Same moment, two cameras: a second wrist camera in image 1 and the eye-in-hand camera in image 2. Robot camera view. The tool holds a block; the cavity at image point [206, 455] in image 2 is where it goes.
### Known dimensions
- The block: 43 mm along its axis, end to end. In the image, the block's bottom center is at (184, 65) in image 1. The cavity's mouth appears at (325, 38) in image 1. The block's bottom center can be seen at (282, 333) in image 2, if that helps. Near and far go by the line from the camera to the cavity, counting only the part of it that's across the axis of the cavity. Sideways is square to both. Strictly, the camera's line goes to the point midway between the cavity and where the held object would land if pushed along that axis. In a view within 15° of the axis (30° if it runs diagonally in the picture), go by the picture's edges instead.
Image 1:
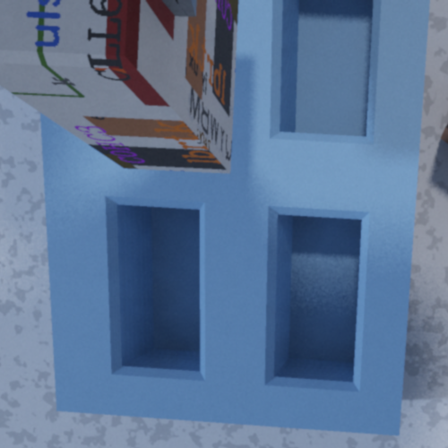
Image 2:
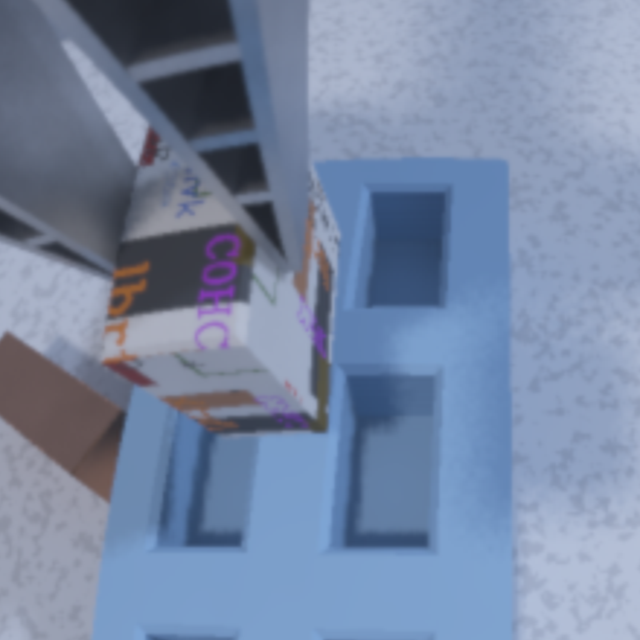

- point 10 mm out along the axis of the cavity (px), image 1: (318, 23)
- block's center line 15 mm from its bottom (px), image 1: (152, 20)
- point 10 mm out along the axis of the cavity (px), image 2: (189, 434)
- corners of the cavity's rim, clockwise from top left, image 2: (181, 377), (262, 373), (238, 544), (152, 544)
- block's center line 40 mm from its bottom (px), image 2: (195, 217)
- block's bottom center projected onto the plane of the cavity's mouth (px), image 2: (310, 400)
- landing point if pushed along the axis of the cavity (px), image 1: (226, 92)
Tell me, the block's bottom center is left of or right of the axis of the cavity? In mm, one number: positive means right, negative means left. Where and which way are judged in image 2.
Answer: 24.3
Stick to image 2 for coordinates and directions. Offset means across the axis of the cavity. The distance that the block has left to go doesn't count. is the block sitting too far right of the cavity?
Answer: yes
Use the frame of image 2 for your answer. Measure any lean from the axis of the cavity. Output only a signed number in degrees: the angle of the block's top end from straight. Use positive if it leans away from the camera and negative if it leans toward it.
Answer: -9
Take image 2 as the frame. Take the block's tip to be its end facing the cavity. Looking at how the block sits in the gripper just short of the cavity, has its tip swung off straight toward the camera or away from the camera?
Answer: Its tip has swung 9° away from the camera.
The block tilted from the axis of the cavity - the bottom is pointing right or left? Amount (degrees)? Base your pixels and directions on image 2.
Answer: right, 8 deg
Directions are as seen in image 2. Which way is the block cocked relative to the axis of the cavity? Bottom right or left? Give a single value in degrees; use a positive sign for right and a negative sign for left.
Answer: 8
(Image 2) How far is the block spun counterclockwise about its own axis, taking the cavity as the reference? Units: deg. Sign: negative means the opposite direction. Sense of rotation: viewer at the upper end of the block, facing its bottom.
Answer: 1
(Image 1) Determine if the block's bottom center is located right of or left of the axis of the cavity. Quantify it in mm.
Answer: left, 21.9 mm
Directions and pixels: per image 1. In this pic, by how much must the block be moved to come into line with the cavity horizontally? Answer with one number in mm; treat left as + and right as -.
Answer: -21.9 mm
